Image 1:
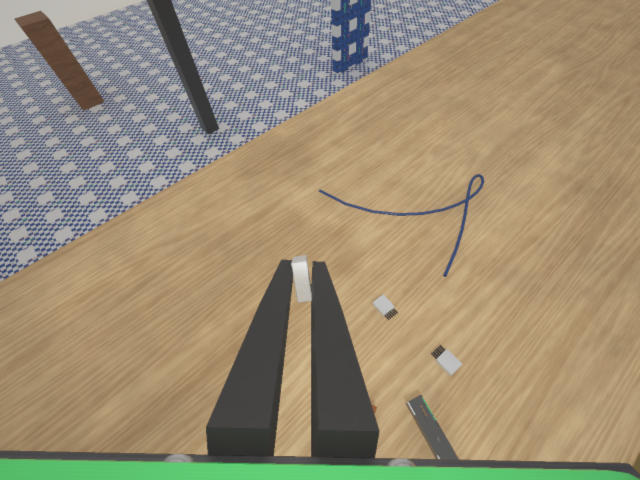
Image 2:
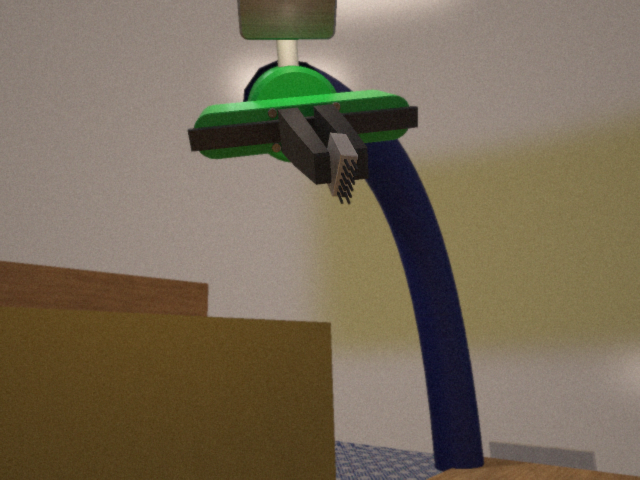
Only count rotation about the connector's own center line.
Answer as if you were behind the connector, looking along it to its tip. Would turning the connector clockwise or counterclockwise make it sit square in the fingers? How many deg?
Clockwise, 12 degrees
